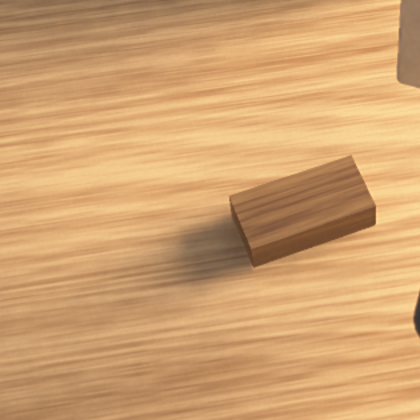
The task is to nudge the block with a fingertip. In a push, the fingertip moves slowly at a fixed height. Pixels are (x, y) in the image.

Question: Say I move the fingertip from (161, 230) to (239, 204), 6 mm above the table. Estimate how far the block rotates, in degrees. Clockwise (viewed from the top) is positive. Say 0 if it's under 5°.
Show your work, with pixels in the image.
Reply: In the image, it goes mostly right.
The center of mass is at (302, 210).
The push's line passes above the center of mass.
Pushing right, above the center of mass, turns it clockwise.
Answer: 12
